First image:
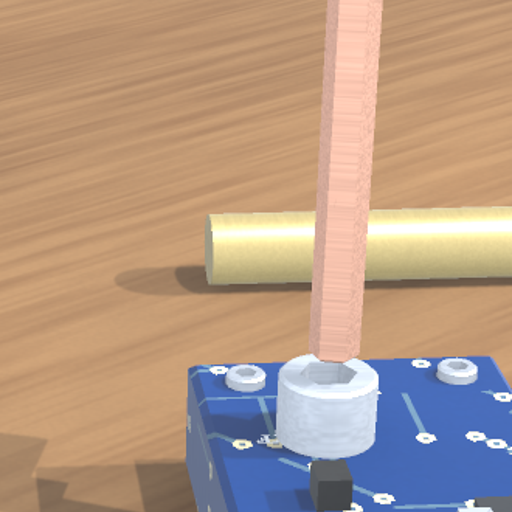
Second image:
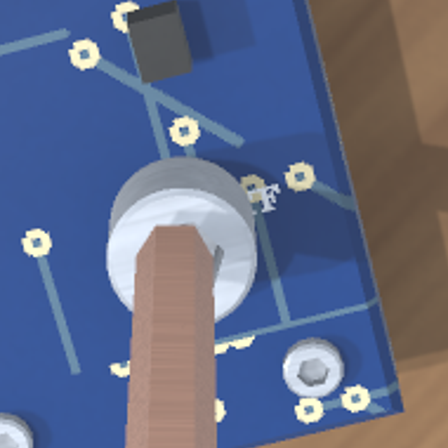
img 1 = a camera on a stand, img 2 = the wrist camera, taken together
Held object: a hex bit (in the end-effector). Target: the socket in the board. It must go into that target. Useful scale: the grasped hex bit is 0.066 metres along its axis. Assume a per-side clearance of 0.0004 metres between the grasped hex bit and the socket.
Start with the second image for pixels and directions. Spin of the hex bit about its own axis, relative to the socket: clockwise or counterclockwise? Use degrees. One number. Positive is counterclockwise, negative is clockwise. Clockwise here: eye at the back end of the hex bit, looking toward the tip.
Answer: -16
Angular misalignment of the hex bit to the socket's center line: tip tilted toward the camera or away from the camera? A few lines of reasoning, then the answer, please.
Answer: Tip at (174, 254)
20 mm back along its center line: (172, 383)
If it were straight, that would be at (172, 374)
The difference has a component of 8.6 px away from the camera
At about 15.96 px/mm, that's 8.6 / 15.96 = 0.5 mm
Its back end leans asin(0.5 / 20) = 1° that way, so its tip points toward the camera
Answer: toward
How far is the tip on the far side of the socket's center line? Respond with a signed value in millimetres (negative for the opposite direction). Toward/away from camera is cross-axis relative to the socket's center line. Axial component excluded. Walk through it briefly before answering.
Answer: The second image: tip at (174, 254), socket at (181, 262)
The first image: tip at (333, 354), socket at (328, 373)
Let g be the gap along the axis, d the offset away from the second image's camera, and s the offset to the right in the second image
s ≈ -0.5 mm
In the second image it looks -0.5 mm out along the axis: 0.35 g + 0.94 d = -0.5
In the first image it looks 1.8 mm out along the axis: 0.9 g + 0.44 d + 0.03 s = 1.8
Solving: g = 2.8 mm, d = -1.6 mm
Answer: -1.6
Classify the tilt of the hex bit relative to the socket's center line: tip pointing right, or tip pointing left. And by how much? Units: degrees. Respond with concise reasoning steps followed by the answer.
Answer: Tip at (174, 254)
20 mm back along its center line: (172, 383)
If it were straight, that would be at (172, 374)
The difference has a component of 0.4 px right
At about 17.27 px/mm, that's 0.4 / 17.27 = 0.0 mm
Its back end leans asin(0.0 / 20) = 0° that way
Answer: 0 degrees
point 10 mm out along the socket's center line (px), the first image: (334, 281)
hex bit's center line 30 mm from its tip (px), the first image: (351, 60)
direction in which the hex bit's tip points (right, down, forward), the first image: [0.01, 0.91, 0.40]
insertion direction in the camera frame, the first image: [0.01, 0.90, 0.43]
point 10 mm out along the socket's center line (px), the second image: (180, 317)
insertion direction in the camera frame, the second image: [0.01, -0.46, 0.89]
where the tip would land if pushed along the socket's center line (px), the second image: (174, 240)
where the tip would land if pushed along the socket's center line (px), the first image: (332, 379)
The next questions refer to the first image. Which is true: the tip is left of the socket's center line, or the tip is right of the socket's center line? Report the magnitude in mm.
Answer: right, 0.4 mm
